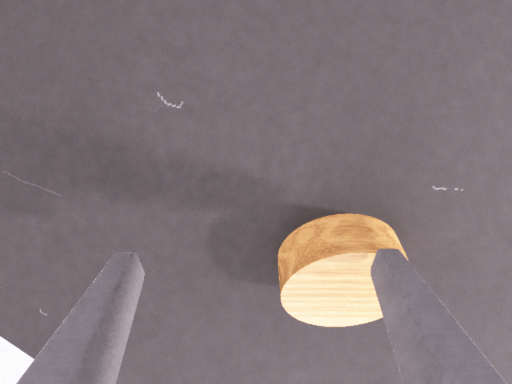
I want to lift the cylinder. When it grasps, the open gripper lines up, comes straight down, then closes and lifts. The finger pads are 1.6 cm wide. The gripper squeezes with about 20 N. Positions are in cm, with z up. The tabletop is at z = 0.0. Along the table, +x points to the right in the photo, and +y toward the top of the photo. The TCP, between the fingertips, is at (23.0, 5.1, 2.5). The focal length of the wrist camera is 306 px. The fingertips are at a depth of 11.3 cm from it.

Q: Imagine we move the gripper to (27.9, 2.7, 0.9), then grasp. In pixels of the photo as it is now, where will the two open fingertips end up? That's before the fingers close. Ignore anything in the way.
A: (270, 266) and (457, 264)

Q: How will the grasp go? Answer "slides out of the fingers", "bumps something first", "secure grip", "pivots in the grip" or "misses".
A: secure grip

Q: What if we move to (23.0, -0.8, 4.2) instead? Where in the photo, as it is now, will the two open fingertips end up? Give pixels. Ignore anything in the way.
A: (162, 375) and (352, 372)

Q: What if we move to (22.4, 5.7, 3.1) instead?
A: (114, 267) and (366, 264)
